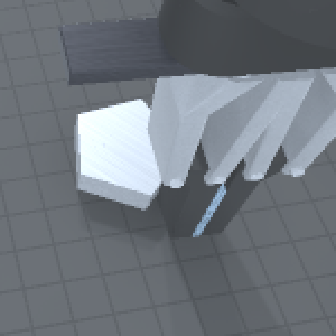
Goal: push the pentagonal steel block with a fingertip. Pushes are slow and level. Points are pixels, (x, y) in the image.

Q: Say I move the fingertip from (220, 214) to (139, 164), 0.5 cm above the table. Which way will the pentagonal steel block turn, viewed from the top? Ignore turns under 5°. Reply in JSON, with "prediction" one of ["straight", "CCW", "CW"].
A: {"prediction": "straight"}
